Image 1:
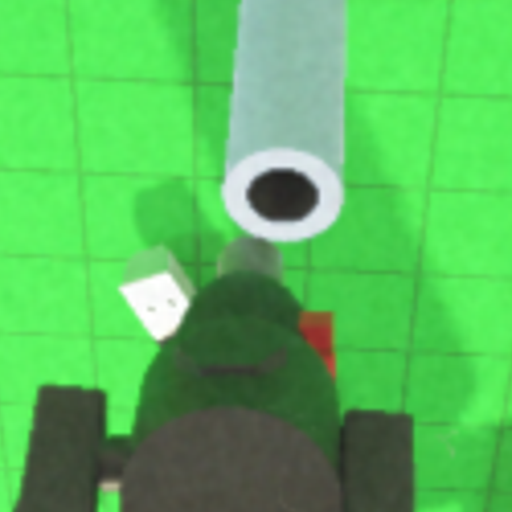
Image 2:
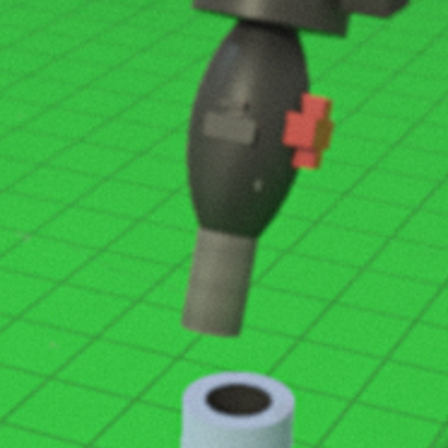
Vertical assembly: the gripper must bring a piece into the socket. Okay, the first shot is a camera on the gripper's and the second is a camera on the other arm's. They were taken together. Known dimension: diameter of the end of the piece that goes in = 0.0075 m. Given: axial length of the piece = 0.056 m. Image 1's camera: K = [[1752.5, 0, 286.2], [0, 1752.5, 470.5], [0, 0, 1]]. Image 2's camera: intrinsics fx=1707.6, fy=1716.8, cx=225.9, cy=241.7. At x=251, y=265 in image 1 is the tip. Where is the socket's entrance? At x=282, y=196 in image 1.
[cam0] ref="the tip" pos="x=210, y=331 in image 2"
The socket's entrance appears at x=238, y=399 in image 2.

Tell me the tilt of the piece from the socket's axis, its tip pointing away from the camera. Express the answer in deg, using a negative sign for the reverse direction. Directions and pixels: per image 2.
-19.8

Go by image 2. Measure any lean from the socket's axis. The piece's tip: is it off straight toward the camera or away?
Toward, by 19.8°.

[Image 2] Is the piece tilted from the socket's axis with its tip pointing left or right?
left

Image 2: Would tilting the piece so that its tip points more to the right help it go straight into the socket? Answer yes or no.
yes

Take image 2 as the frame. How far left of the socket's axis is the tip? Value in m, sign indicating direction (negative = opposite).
0.004
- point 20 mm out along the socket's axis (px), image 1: x=275, y=318
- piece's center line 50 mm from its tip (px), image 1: x=233, y=472
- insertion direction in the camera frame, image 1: [0.04, -0.76, 0.65]
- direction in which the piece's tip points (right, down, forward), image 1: [0.01, -0.47, 0.88]
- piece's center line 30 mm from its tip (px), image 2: x=257, y=84
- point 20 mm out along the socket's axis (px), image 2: x=243, y=252
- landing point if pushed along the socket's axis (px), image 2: x=208, y=401
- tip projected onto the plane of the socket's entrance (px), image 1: x=255, y=208

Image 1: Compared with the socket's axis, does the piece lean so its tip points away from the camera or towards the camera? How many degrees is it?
away, 21.7 deg

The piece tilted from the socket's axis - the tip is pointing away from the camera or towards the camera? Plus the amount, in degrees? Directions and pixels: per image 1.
away, 21.7 deg
